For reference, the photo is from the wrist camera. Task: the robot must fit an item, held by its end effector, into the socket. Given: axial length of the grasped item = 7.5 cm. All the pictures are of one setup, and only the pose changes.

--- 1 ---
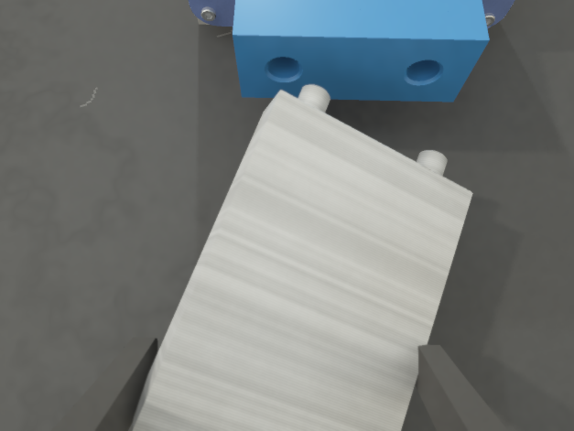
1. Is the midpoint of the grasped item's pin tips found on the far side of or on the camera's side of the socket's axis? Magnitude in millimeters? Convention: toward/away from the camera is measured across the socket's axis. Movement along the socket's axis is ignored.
5.7 mm to the far side
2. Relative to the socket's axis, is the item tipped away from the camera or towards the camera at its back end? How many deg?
4° away
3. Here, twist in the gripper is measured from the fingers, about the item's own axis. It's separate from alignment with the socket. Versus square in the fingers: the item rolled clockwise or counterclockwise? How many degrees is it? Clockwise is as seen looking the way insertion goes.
19° clockwise

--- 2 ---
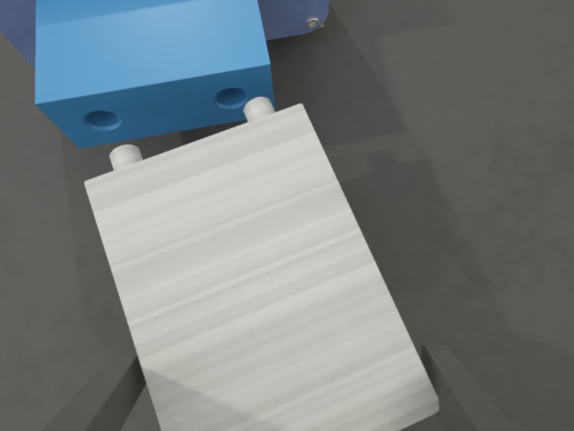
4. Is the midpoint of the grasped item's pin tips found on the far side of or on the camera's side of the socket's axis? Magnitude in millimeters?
6.0 mm to the camera's side
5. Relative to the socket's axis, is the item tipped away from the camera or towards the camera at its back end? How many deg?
3° away
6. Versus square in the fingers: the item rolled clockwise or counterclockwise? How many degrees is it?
2° clockwise

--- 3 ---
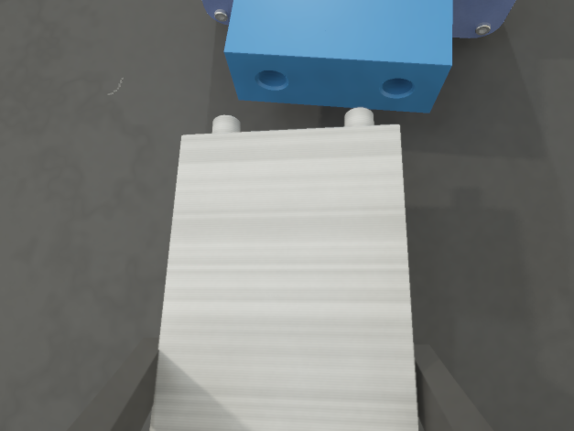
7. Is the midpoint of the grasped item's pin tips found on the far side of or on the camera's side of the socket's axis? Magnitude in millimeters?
3.8 mm to the camera's side
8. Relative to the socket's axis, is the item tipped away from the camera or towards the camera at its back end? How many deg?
1° towards
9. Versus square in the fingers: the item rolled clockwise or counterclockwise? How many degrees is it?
8° counterclockwise

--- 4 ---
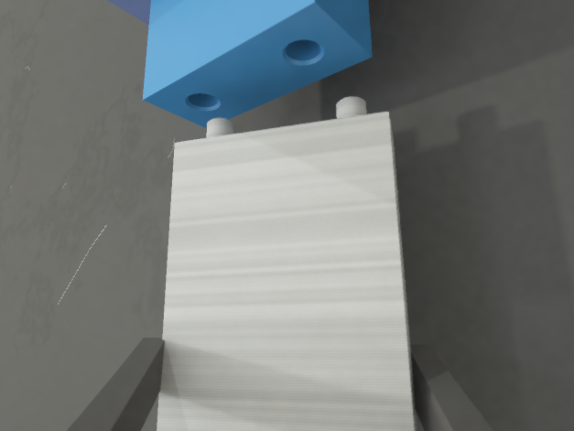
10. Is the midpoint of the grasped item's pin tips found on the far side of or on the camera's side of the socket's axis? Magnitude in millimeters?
2.7 mm to the far side
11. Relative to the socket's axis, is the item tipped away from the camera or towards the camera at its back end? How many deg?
0°
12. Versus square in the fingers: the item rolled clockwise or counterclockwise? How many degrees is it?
17° counterclockwise

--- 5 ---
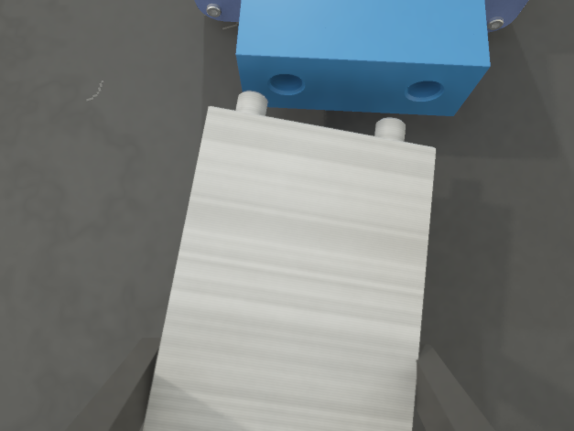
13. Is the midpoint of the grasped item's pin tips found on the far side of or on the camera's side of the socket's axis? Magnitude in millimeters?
1.1 mm to the camera's side
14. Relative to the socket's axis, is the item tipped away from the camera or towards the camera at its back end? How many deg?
4° away
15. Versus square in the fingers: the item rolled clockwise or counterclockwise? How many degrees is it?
6° clockwise

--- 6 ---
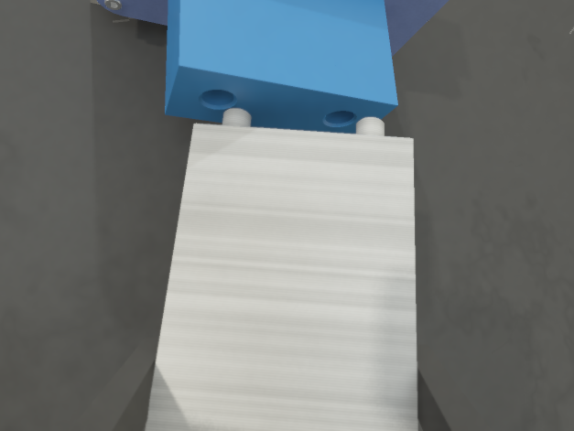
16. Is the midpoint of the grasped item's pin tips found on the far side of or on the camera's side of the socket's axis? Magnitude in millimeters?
0.8 mm to the camera's side
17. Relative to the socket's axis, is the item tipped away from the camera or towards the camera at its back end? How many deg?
2° towards
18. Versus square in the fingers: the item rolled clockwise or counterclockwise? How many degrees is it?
0°

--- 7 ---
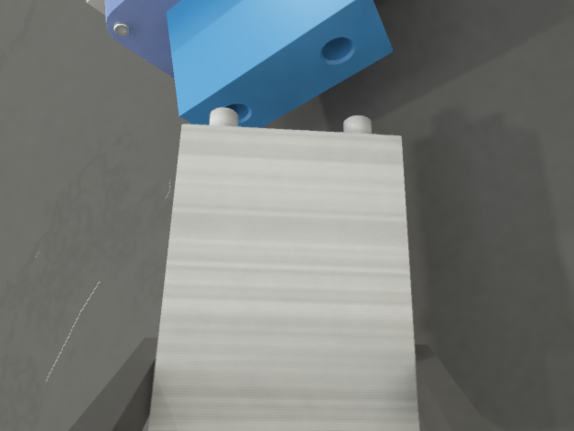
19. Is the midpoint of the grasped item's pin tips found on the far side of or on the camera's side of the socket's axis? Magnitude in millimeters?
2.4 mm to the camera's side
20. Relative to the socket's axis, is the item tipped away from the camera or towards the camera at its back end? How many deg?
4° away
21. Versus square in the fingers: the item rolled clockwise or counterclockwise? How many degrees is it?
4° clockwise

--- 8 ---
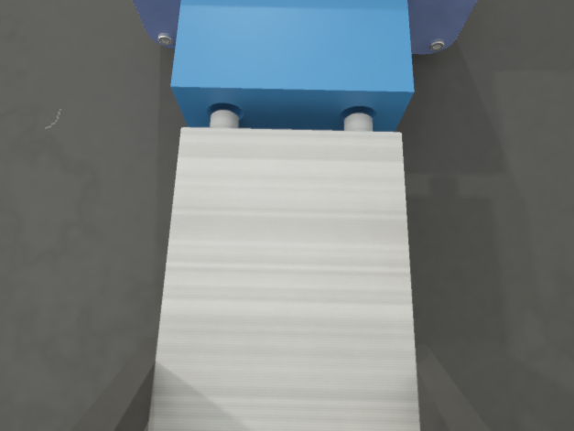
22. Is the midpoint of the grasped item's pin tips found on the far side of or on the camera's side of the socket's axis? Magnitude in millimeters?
0.0 mm
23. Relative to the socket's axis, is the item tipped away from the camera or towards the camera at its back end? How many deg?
0°
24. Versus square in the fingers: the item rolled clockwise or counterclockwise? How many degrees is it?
0°
